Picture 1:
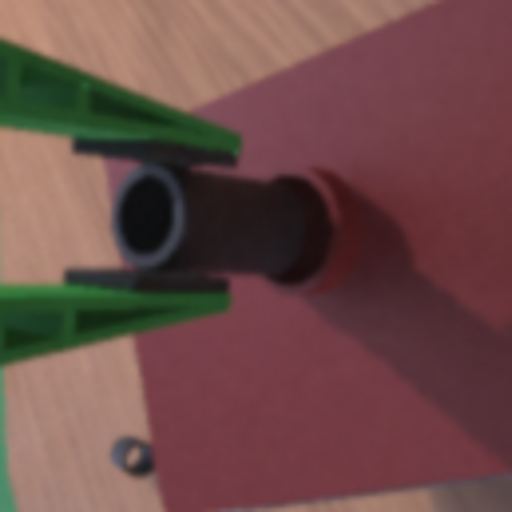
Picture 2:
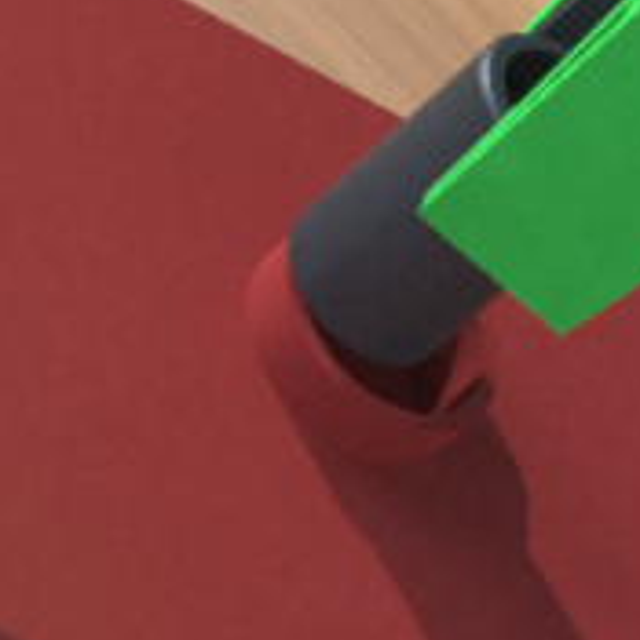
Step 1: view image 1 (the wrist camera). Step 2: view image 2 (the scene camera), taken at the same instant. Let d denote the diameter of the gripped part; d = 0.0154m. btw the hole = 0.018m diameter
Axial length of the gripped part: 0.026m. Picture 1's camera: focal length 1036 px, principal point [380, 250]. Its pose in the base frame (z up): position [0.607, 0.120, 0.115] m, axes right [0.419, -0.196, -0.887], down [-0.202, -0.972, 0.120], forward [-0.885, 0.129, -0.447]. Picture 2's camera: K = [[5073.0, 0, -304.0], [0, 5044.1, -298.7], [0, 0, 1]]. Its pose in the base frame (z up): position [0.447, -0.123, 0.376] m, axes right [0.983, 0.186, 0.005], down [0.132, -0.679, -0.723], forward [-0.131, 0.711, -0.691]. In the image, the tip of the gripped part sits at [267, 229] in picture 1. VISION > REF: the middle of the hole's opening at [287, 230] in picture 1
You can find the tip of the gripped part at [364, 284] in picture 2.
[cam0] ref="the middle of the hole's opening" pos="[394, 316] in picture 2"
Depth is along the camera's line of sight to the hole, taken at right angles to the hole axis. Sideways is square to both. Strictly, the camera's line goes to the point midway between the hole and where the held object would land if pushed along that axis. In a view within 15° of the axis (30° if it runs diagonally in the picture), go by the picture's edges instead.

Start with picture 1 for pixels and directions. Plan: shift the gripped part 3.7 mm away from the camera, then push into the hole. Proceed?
No. That move goes the wrong way. Swing the gripped part's tail end 4° down in the image, pivoting on its tip. Move the gripped part 3.7 mm towards the camera. Then push it straight in.
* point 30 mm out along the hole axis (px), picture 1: [145, 228]
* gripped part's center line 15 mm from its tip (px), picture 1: [202, 221]
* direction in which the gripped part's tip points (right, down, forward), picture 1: [0.56, 0.06, 0.82]
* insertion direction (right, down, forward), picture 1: [0.57, -0.01, 0.82]
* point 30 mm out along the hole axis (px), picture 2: [617, 130]
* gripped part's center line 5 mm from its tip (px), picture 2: [401, 252]
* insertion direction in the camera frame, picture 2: [-0.48, 0.57, 0.67]
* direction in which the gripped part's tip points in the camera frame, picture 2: [-0.51, 0.59, 0.62]
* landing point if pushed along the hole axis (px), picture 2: [360, 287]
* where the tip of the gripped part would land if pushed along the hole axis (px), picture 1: [270, 229]

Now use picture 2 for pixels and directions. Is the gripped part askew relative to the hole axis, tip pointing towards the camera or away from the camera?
towards

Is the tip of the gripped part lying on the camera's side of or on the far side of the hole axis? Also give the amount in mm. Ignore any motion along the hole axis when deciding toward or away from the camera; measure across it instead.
0.9 mm to the camera's side
